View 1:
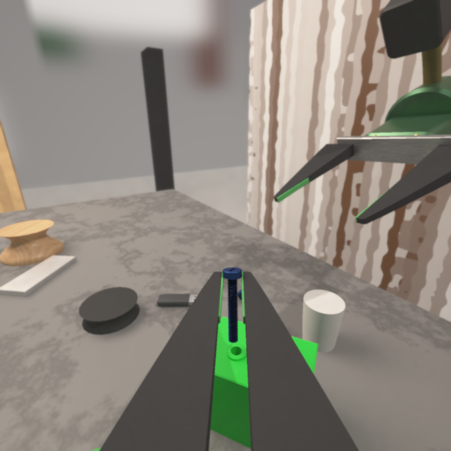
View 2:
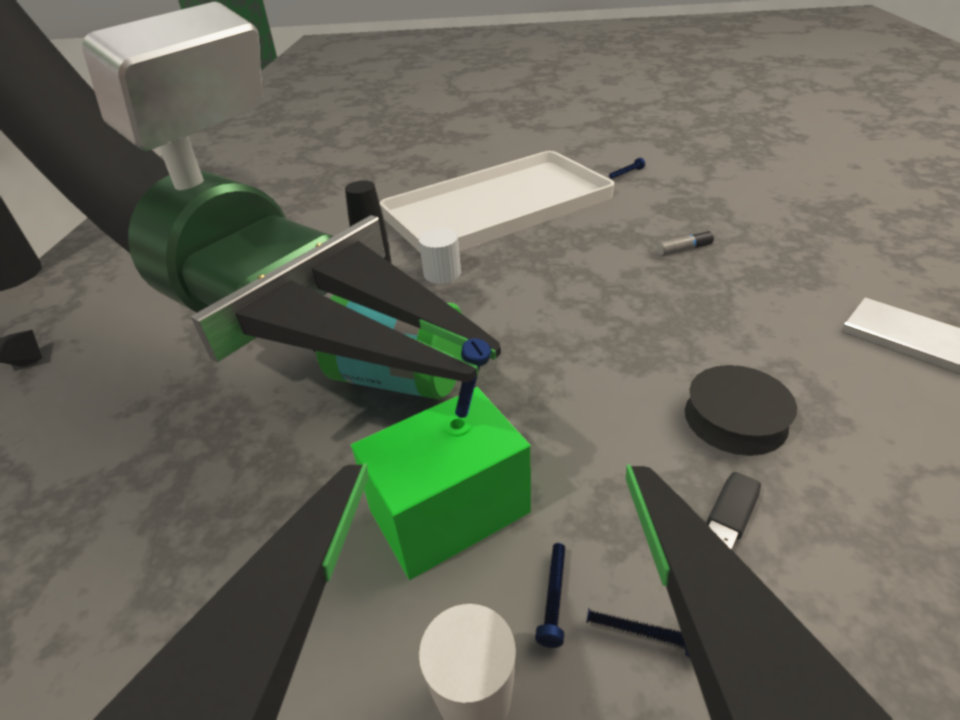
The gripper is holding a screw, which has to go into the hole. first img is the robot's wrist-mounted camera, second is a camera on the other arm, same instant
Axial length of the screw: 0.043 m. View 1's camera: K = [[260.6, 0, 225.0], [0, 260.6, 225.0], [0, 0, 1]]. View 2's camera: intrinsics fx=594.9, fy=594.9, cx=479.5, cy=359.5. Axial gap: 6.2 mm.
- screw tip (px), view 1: (233, 340)
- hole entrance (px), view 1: (236, 350)
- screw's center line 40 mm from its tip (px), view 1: (232, 274)
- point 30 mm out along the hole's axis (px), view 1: (236, 309)
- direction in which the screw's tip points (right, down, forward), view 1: [0.01, 1.00, 0.09]
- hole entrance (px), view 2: (457, 424)
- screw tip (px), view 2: (461, 413)
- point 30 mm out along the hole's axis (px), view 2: (451, 373)
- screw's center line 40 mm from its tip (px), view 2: (475, 353)
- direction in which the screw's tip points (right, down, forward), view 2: [-0.16, 0.65, 0.75]
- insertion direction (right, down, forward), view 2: [0.06, 0.76, 0.65]
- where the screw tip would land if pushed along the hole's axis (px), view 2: (462, 423)
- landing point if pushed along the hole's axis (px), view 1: (233, 348)
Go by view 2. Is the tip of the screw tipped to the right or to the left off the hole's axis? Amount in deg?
left, 12°
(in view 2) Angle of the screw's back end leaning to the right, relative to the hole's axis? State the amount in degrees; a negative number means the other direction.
12
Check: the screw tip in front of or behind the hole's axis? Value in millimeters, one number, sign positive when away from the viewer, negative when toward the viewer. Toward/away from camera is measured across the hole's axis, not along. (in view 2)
0
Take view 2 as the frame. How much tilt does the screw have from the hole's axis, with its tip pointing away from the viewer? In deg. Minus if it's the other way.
10
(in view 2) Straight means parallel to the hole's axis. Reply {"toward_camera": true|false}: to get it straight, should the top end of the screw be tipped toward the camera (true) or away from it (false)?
{"toward_camera": false}
